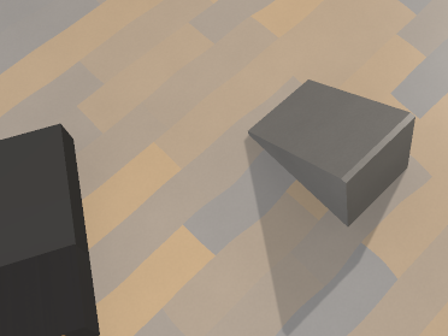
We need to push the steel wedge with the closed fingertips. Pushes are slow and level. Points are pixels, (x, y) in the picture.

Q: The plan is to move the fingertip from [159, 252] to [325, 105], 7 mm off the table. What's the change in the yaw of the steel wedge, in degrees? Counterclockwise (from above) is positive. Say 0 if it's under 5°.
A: -60
